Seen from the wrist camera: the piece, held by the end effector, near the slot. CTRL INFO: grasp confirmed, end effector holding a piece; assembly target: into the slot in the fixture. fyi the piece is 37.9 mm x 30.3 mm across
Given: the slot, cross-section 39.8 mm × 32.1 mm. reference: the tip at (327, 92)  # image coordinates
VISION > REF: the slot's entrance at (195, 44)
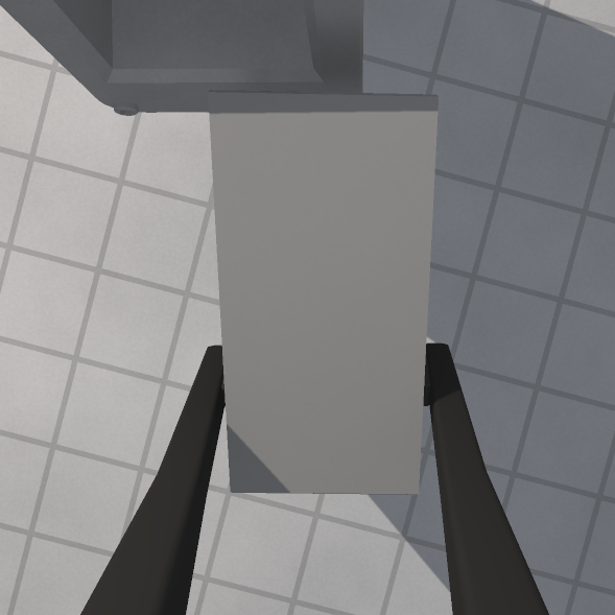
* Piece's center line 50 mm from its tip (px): (327, 349)
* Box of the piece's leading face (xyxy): [207, 90, 438, 94]
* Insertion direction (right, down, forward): [-0.01, -1.00, -0.03]
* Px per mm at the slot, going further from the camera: 2.4
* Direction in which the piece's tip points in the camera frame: [0.02, -0.93, -0.36]
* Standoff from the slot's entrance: 6.9 mm
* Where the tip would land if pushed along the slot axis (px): (327, 54)
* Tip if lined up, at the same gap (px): (196, 84)
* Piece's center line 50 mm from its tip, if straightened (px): (330, 364)
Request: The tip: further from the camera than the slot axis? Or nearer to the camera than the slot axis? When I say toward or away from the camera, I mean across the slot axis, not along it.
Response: Further
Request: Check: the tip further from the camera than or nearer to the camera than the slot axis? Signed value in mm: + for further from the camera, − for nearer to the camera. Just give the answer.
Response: 1.4
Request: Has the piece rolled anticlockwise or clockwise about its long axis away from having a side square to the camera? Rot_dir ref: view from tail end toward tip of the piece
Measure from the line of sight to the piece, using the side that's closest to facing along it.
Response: Anticlockwise
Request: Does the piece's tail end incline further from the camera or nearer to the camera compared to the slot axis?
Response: Further
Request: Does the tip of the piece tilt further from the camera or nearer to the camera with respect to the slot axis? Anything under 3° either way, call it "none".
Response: Nearer
